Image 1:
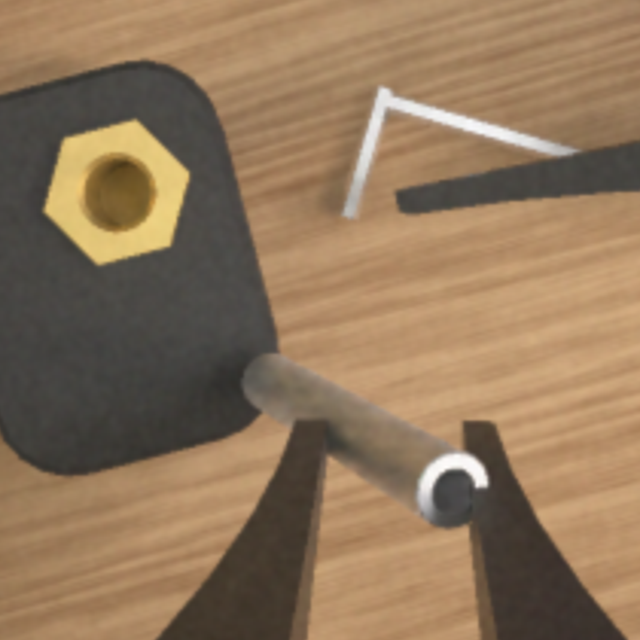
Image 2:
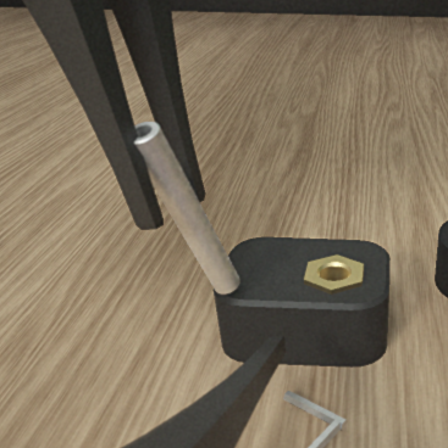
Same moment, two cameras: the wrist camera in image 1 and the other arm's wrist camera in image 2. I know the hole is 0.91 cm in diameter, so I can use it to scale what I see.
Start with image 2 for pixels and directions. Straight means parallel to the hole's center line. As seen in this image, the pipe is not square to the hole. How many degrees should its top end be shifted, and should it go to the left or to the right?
13 degrees, to the right
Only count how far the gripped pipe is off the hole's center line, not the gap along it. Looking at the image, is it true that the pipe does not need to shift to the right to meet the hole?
No
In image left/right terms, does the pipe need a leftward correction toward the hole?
No
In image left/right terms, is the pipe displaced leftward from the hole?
Yes
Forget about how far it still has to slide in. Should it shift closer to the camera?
No
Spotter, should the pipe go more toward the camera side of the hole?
No
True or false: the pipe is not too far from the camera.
True
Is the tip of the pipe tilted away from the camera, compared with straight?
Yes
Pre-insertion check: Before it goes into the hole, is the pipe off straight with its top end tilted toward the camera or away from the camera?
Its top end is tilted 15° toward the camera.
